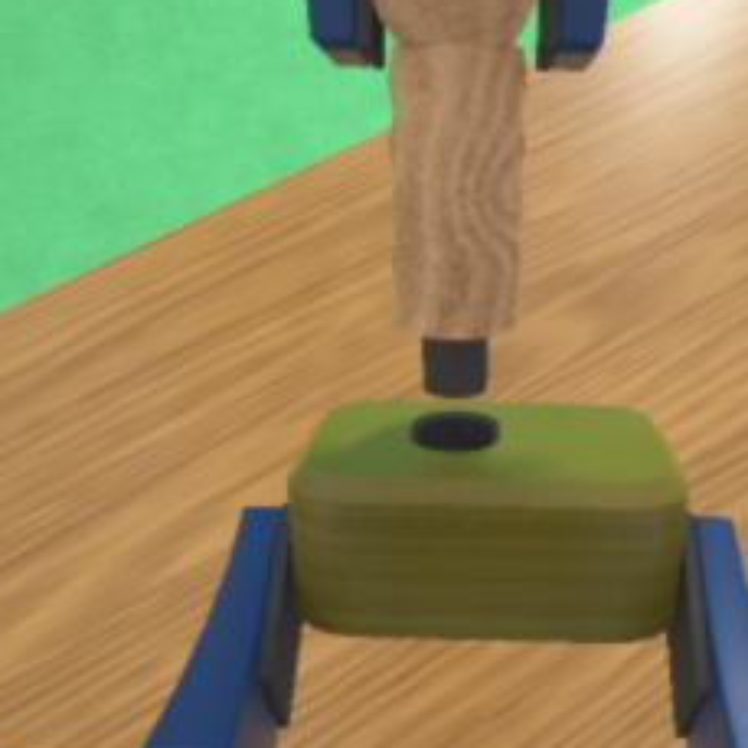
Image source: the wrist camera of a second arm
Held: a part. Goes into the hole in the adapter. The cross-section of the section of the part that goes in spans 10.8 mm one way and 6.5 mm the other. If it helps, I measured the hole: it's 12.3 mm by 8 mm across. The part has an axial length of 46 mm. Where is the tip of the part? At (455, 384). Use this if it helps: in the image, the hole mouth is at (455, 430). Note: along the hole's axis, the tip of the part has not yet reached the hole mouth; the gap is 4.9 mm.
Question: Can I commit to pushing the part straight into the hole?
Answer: Yes. It's lined up and straight, so guide it straight in.
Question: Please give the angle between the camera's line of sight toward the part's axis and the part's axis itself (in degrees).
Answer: 74°
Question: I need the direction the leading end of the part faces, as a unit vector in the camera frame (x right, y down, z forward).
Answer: [-0.01, 0.89, 0.46]
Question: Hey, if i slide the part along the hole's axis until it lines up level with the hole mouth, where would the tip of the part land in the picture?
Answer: (455, 430)
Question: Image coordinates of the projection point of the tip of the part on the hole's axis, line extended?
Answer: (455, 384)
